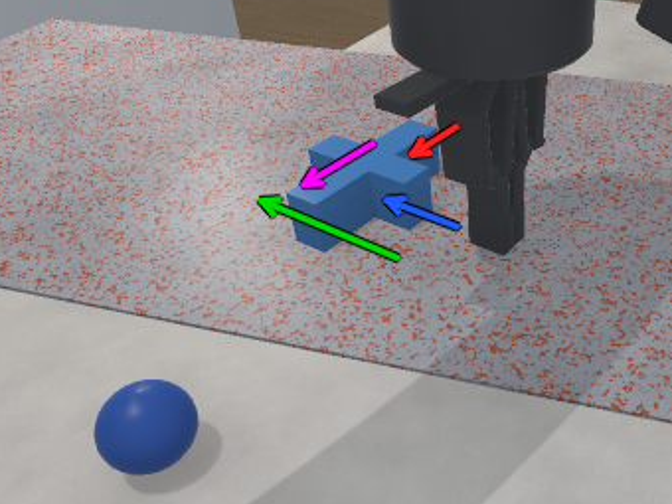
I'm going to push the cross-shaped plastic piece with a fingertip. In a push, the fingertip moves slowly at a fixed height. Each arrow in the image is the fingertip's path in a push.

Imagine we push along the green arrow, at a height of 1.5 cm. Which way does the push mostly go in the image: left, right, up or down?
left

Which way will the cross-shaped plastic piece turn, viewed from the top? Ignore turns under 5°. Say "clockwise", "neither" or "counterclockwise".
clockwise
